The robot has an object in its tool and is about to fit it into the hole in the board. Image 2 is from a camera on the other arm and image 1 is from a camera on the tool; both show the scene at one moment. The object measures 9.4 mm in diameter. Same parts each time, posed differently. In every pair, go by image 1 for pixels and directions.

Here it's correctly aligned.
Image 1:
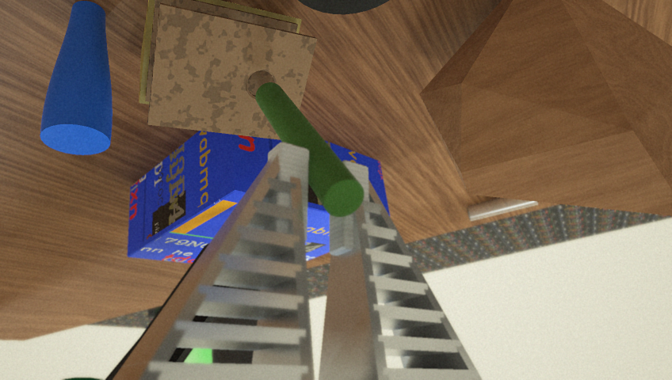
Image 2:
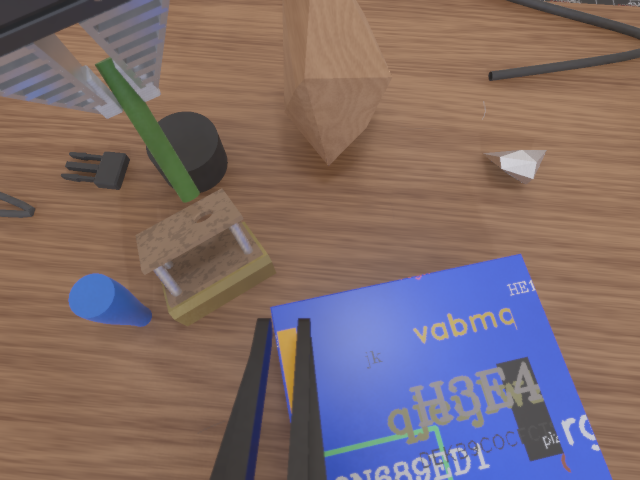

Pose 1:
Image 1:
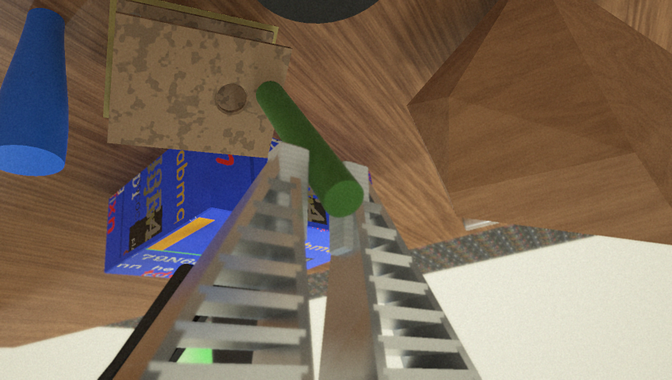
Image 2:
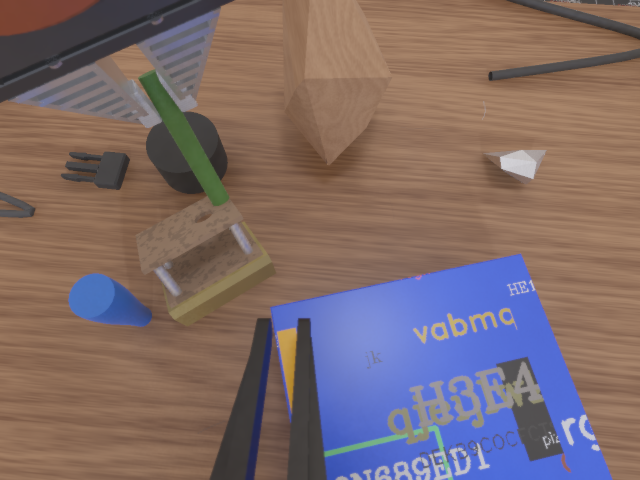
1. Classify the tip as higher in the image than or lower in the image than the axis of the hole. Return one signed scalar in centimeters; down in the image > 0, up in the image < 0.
-0.01
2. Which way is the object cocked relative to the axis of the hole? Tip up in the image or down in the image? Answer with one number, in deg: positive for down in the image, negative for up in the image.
-1
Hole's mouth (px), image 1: [232, 98]
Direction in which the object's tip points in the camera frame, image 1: [-0.35, -0.50, 0.79]

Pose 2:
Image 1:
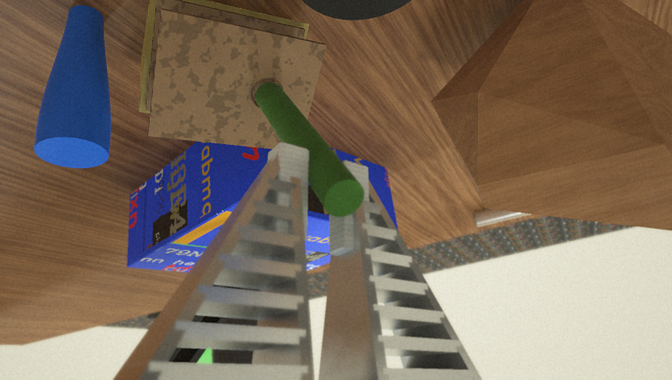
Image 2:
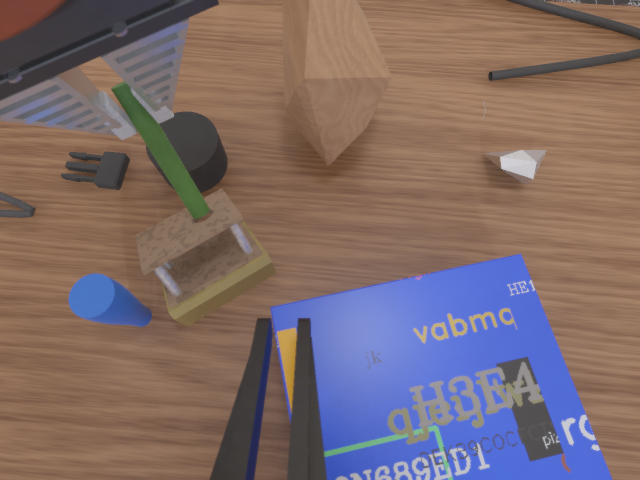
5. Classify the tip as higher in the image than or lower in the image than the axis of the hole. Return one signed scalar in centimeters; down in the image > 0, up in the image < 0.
+0.02
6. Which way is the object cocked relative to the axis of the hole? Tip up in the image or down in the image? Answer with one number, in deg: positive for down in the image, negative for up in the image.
0
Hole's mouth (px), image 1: [267, 93]
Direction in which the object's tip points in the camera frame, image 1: [-0.36, -0.49, 0.79]

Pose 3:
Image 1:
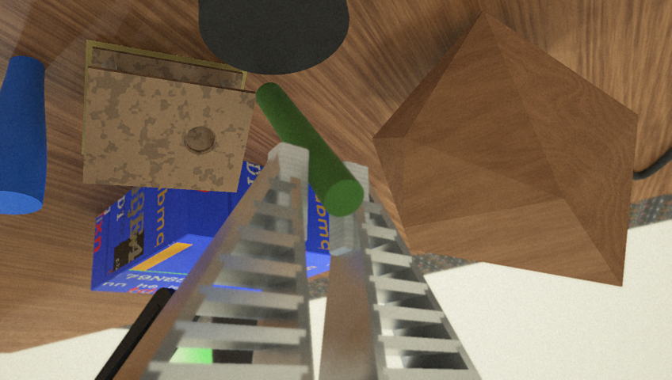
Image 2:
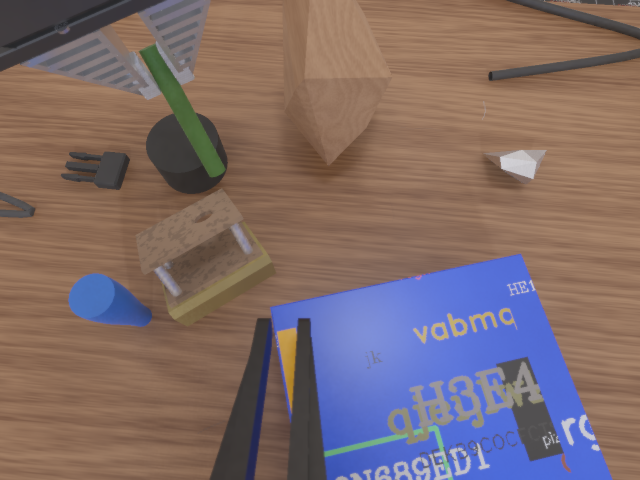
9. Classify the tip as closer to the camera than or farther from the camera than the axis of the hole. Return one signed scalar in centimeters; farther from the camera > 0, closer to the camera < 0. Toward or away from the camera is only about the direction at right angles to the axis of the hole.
-0.77
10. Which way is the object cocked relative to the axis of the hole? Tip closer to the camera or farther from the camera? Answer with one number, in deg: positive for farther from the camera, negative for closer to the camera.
0
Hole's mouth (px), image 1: [200, 140]
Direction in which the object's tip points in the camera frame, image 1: [-0.35, -0.49, 0.80]

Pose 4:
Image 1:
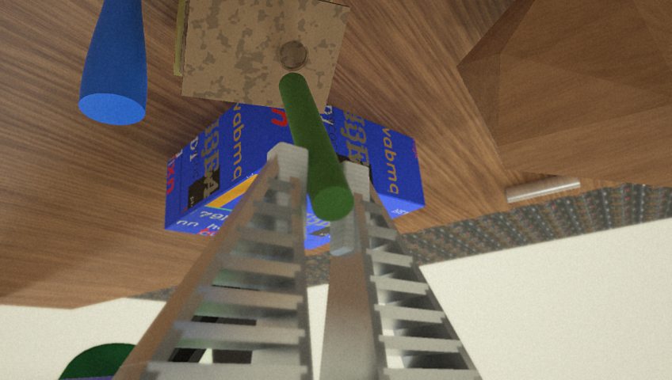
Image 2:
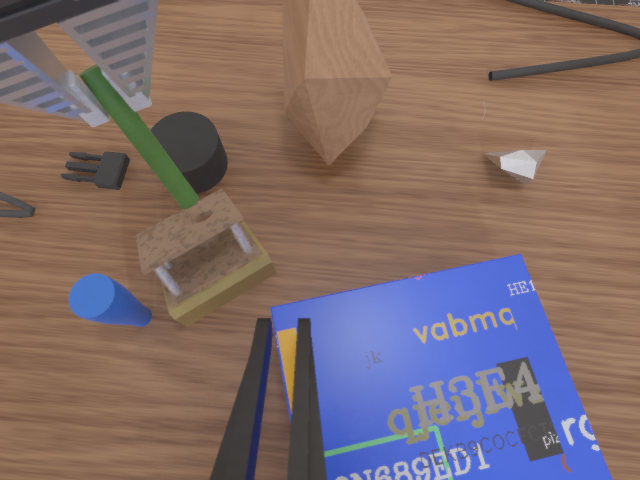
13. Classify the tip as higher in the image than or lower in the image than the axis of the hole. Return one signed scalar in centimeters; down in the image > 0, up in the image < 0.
+0.62
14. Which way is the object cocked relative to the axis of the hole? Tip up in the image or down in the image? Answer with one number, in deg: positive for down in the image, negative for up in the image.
-2
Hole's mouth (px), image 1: [293, 55]
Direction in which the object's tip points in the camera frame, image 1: [-0.20, -0.56, 0.80]
